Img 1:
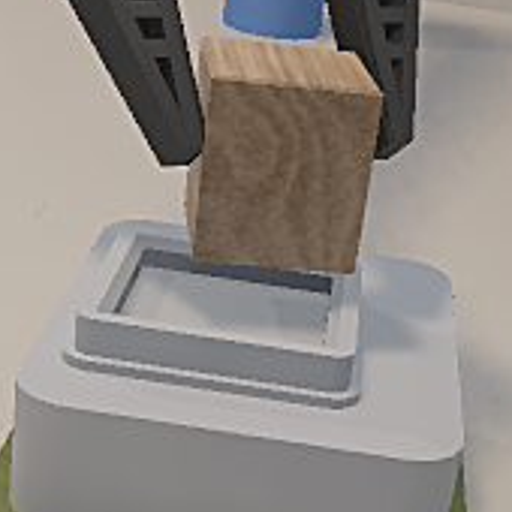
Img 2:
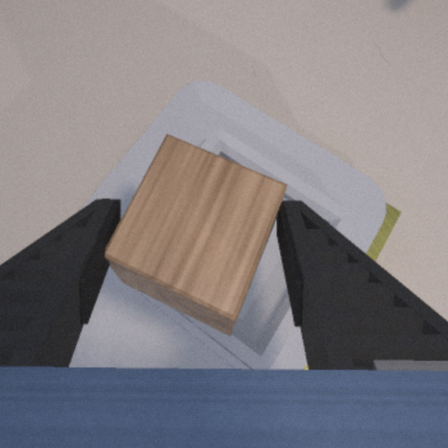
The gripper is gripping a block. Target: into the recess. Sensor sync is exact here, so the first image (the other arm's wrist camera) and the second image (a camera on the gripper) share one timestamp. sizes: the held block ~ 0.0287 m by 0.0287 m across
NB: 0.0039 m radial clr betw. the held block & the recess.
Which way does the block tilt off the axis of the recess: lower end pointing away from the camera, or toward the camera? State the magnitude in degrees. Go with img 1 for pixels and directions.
0°

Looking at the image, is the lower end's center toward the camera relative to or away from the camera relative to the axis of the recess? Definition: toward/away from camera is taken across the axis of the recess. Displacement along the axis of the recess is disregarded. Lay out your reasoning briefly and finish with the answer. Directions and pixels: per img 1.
Img 1: lower end at (265, 240), recess at (229, 286)
Img 2: lower end at (201, 253), recess at (238, 237)
Let g be the gap along the axis, d the offset away from img 1's camera, and s the offset to the right in img 1
s ≈ 5.4 mm
In img 1 it looks 9.2 mm out along the axis: 0.93 g + 0.37 d = 9.2
In img 2 it looks -5.1 mm out along the axis: 0.24 g - 0.89 d + 0.39 s = -5.1
Solving: g = 6.0 mm, d = 9.7 mm
Answer: Away

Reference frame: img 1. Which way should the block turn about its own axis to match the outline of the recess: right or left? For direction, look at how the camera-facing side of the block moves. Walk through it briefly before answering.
Across its lower end, its midline runs from (191, 233) to (339, 246)
Matched to the recess, that would run from (191, 229) to (339, 251)
So it's rolled about 11° right
Answer: Left

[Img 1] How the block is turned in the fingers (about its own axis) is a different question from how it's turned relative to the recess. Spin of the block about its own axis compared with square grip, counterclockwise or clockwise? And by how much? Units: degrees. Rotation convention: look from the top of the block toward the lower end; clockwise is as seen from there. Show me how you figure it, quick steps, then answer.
Across its lower end, its midline runs from (191, 233) to (339, 246)
Square in the fingers, that would run from (199, 245) to (328, 235)
So it's rolled about 24° clockwise
Answer: Clockwise, 24°

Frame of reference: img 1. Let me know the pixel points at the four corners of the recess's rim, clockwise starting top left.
(145, 238), (335, 267), (325, 342), (109, 308)

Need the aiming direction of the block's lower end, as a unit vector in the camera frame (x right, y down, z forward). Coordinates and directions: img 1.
[-0.13, 0.89, 0.44]

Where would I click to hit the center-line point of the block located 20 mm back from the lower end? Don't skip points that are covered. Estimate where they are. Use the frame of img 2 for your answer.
(199, 233)

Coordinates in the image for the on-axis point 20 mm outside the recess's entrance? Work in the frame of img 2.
(240, 216)

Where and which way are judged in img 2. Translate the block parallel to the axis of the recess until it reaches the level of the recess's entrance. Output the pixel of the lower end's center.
(201, 258)

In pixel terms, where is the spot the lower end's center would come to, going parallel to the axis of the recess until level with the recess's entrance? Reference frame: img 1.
(261, 271)

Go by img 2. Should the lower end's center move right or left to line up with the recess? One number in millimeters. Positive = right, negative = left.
+9.7

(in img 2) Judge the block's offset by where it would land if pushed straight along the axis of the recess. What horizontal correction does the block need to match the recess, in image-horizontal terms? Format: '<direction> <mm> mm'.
right 9.7 mm

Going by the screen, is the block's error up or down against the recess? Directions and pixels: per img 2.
The error is down on the screen.

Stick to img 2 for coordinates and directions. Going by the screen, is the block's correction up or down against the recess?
The correction is up on the screen.
